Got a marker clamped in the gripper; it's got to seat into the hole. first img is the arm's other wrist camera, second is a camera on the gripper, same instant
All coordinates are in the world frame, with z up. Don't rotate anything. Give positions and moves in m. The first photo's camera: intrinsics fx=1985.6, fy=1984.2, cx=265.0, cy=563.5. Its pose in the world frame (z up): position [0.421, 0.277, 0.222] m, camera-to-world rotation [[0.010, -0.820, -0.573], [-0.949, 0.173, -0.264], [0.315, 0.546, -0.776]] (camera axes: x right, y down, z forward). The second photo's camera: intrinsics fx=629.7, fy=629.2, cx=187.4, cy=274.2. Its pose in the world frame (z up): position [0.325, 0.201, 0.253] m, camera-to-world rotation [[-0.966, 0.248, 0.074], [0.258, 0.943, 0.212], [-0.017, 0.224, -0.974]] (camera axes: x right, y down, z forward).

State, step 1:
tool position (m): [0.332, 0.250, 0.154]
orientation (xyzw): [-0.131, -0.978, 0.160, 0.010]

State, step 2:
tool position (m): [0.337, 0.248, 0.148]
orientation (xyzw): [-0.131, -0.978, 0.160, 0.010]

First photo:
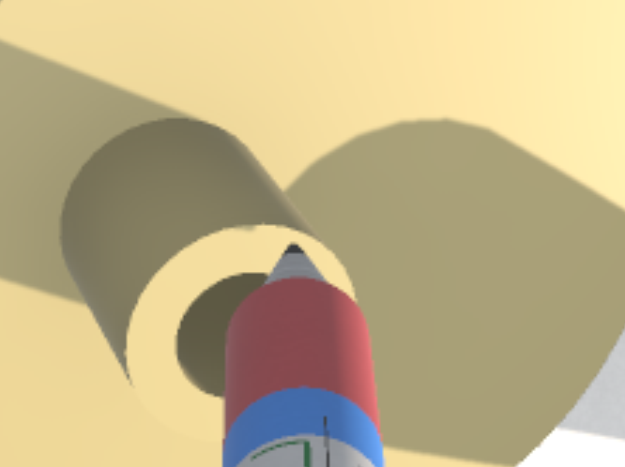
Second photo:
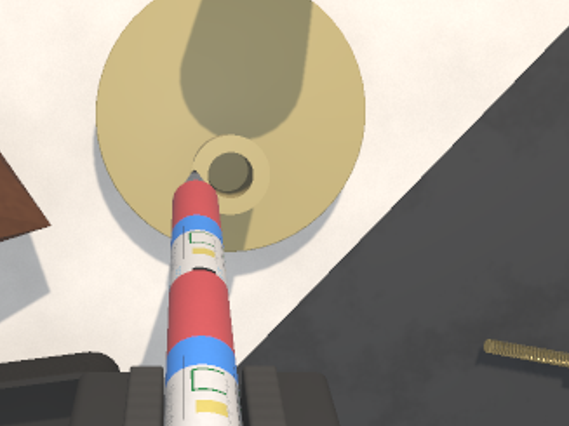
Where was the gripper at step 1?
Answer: [0.332, 0.250, 0.154]
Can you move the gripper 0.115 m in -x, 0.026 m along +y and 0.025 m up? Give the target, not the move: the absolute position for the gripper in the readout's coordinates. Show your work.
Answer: Now at [0.337, 0.248, 0.148]
Move by [-0.115, 0.026, 0.025]
x: 0.337 - 0.115 = 0.222
y: 0.248 + 0.026 = 0.274
z: 0.148 + 0.025 = 0.173
Final answer: [0.222, 0.274, 0.173]
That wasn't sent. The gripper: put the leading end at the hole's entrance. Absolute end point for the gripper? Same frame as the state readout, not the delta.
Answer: [0.326, 0.252, 0.145]
